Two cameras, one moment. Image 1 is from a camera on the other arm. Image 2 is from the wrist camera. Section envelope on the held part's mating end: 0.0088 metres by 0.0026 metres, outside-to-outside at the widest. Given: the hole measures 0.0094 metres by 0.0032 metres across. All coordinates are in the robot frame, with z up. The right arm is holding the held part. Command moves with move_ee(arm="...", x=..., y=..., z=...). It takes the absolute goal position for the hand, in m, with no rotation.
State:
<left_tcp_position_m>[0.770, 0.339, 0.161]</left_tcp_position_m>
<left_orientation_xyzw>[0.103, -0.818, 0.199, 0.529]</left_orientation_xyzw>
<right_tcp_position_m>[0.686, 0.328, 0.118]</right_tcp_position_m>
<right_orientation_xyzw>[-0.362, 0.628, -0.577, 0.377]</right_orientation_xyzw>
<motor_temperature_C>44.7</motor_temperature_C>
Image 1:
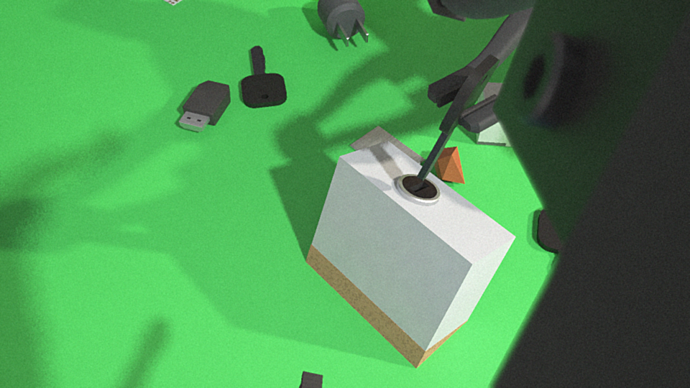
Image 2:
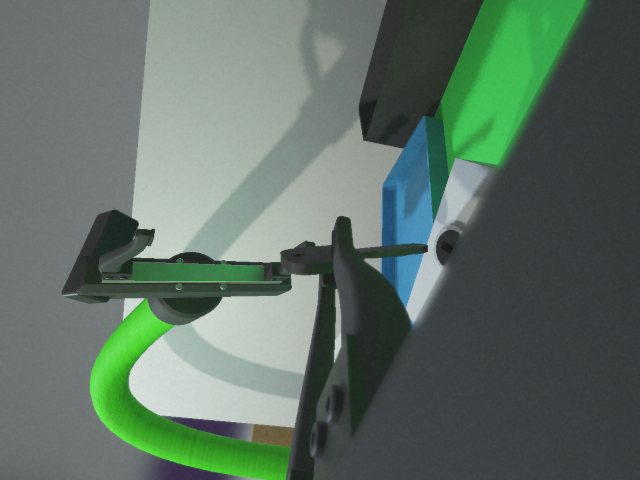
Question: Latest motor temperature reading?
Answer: 44.7 C
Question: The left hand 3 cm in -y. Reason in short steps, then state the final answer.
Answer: Now at [0.770, 0.339, 0.161]
Move by [0.000, -0.030, 0.000]
x: 0.770 + 0.000 = 0.770
y: 0.339 - 0.030 = 0.309
z: 0.161 + 0.000 = 0.161
Final answer: move_ee(arm="left", x=0.770, y=0.309, z=0.161)
